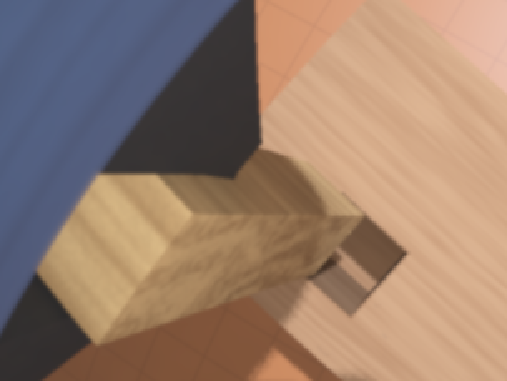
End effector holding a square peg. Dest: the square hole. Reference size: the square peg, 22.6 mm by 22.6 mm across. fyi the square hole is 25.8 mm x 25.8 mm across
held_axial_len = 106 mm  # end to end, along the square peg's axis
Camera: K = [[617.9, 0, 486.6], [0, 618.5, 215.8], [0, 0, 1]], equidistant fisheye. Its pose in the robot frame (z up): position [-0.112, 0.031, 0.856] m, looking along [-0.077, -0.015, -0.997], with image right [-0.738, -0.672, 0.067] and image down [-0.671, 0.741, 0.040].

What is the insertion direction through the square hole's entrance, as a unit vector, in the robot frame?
[0.00, 0.00, -1.00]

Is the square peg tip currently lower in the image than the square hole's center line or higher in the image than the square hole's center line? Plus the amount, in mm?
Higher, 11 mm

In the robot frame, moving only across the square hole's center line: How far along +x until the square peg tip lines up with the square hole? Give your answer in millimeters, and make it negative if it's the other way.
-15

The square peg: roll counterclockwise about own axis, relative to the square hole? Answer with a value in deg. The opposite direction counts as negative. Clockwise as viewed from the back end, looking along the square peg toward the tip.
0.0

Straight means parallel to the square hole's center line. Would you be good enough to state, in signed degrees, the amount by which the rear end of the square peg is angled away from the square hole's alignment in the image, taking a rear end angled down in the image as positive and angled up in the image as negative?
-2.3°

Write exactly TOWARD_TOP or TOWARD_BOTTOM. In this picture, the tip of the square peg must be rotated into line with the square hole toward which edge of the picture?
TOWARD_TOP

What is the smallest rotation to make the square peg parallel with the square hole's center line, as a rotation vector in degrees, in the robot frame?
[1, -4, 0]

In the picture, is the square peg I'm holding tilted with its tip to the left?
No

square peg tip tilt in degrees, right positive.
3.8

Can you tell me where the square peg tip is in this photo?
(311, 218)

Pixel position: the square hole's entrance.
(345, 256)

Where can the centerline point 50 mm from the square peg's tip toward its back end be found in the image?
(246, 218)

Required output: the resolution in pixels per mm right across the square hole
3.4

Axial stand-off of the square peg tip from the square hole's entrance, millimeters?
Hard to tell from nearly end-on: about 0 to 9 mm. A side view would help.

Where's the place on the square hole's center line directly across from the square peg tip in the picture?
(344, 257)

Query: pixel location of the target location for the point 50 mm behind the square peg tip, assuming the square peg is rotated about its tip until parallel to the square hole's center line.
(261, 228)

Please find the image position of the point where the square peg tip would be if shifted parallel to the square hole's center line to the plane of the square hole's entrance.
(313, 217)
